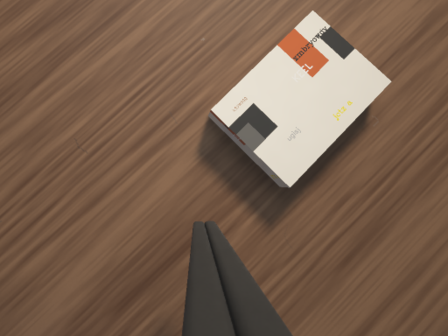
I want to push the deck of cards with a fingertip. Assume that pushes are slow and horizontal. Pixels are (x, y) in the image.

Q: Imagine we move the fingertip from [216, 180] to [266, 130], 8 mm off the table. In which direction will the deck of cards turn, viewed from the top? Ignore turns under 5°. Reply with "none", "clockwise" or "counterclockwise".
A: none
